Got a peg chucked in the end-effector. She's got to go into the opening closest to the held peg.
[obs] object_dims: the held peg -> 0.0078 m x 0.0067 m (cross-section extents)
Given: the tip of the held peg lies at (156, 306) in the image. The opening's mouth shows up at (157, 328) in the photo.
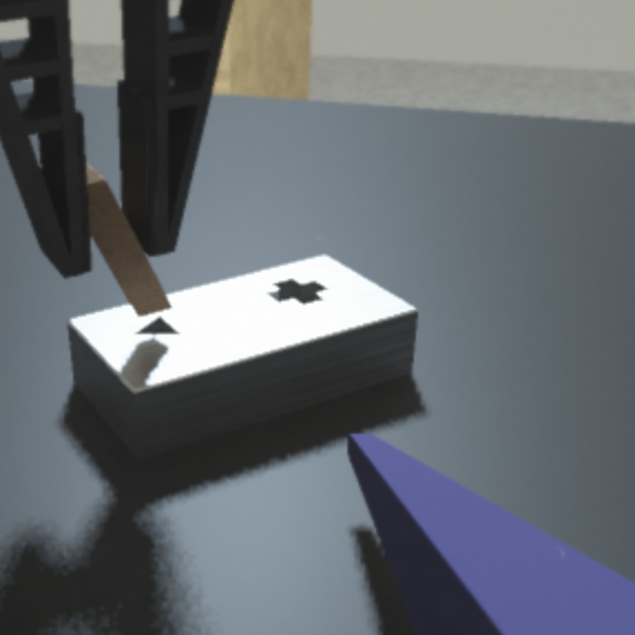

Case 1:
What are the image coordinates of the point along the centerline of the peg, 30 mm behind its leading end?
(96, 197)

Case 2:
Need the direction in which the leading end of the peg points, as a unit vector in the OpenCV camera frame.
[0.35, 0.61, 0.71]

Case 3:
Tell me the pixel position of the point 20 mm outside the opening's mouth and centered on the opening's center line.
(152, 237)

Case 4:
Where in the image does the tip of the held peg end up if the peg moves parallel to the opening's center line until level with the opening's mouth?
(157, 328)

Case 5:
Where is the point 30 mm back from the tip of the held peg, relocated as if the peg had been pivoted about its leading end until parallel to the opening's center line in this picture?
(148, 163)

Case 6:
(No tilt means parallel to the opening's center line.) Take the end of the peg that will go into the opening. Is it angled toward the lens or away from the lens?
Away from the lens

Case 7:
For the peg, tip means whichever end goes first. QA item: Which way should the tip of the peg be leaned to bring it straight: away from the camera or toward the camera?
The tip should be leaned 18° toward the camera.

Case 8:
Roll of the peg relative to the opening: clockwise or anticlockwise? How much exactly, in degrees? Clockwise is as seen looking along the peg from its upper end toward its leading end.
Hard to tell from this view: somewhere between 23° clockwise and 5° anticlockwise. I'd look again from closer, or from another side.

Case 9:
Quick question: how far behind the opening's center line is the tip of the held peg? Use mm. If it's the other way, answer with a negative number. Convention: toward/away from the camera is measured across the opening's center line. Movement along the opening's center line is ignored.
0

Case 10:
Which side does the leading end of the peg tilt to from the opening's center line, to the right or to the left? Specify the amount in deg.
Right, 19°

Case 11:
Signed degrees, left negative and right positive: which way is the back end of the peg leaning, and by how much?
-19°

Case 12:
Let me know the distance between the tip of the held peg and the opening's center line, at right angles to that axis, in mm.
0 mm
